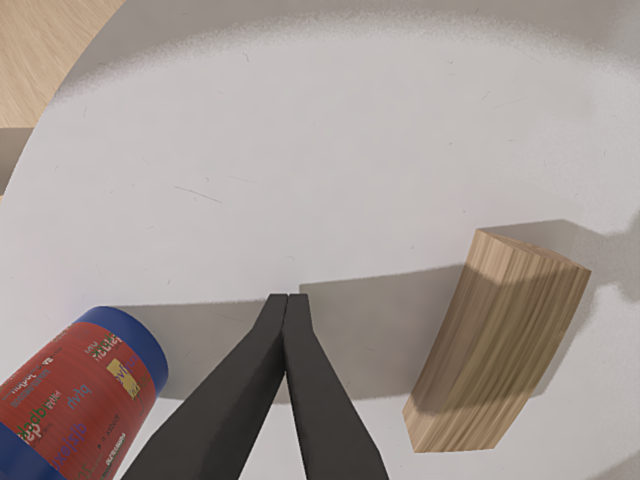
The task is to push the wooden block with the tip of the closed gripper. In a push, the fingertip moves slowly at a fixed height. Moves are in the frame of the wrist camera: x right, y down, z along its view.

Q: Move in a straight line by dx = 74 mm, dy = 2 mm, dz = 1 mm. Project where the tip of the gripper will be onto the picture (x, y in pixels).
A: (487, 314)

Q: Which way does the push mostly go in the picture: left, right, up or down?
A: right

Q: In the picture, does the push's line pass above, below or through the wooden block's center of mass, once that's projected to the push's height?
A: Above it

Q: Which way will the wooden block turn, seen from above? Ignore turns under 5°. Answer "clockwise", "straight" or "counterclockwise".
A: clockwise

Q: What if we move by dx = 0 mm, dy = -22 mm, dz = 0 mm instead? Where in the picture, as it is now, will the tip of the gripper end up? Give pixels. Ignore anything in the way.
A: (289, 253)

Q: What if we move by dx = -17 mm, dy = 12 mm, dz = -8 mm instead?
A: (236, 354)

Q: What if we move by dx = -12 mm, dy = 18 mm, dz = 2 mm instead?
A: (259, 361)
